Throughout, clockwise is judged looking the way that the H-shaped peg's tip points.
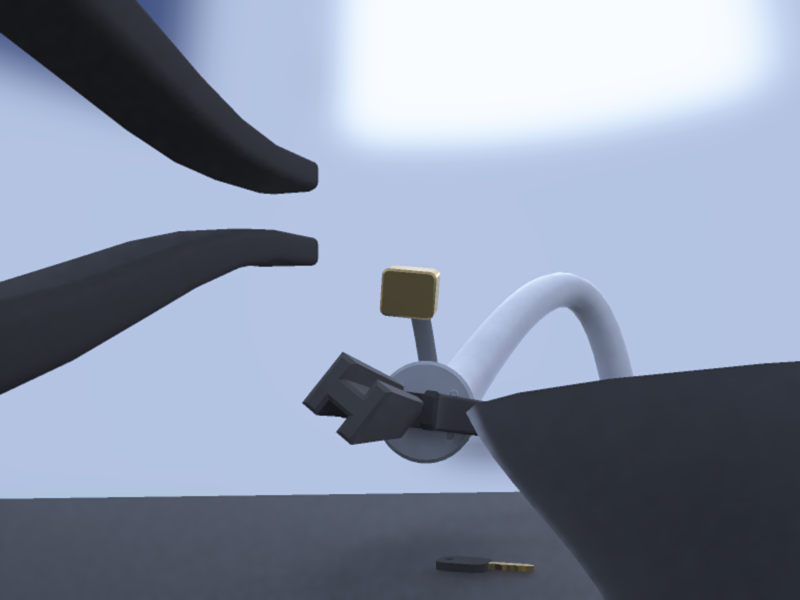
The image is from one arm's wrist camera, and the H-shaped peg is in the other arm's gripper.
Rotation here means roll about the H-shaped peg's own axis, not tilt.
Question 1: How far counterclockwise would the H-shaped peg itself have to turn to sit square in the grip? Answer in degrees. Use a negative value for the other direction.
-31.4
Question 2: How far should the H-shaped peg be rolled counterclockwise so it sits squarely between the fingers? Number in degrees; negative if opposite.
-31.4
